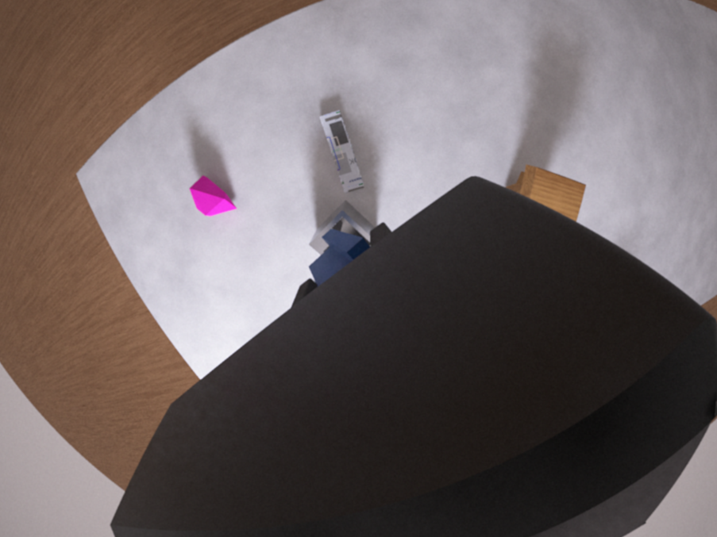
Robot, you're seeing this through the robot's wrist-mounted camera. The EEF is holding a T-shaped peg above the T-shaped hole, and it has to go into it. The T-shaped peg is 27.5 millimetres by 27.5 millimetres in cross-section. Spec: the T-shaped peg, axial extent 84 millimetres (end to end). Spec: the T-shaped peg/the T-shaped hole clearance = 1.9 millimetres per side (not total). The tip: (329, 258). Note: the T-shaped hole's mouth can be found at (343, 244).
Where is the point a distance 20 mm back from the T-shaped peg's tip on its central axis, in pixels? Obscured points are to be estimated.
(333, 262)
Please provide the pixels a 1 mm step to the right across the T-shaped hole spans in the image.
1.3
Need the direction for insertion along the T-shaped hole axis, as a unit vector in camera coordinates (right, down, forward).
[0.04, -0.50, 0.86]
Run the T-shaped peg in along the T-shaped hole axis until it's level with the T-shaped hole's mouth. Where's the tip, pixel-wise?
(335, 237)
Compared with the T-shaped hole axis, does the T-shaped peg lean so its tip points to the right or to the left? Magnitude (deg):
11 degrees left
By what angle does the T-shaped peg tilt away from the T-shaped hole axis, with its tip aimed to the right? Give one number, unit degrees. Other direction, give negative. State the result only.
-11
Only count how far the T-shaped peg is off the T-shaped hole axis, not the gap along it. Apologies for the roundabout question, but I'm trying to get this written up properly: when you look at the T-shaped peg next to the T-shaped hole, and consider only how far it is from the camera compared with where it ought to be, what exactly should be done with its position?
Move it farther from the camera
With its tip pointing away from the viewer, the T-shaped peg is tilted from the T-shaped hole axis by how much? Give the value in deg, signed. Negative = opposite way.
+17
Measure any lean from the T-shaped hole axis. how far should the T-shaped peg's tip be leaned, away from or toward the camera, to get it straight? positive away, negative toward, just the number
-17°
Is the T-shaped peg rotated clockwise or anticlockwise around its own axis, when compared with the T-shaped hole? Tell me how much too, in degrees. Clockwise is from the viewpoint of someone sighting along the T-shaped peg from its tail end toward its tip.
6 degrees clockwise
